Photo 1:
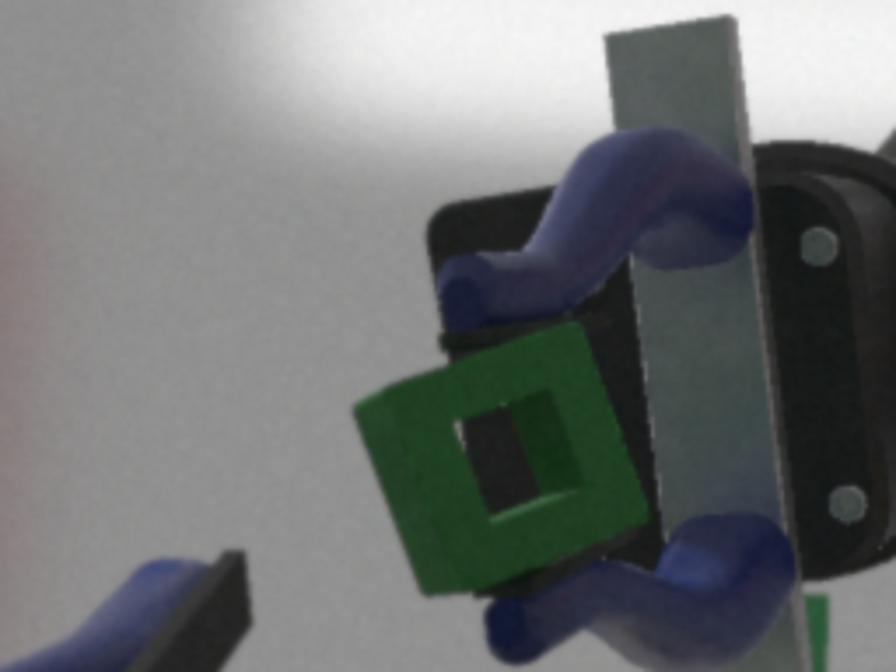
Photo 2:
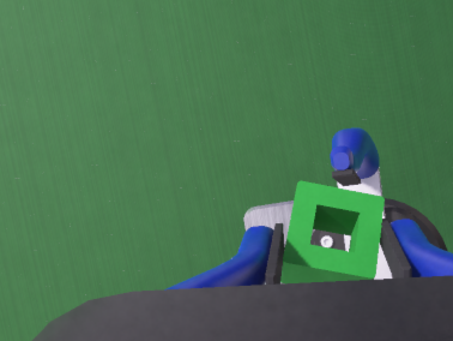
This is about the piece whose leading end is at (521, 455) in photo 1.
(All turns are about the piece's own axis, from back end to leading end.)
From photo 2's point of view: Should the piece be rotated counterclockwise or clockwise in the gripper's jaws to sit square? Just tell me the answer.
Counterclockwise

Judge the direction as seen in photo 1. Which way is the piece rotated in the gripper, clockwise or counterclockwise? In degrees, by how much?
11 deg counterclockwise

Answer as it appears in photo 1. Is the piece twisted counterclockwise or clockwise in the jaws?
Counterclockwise
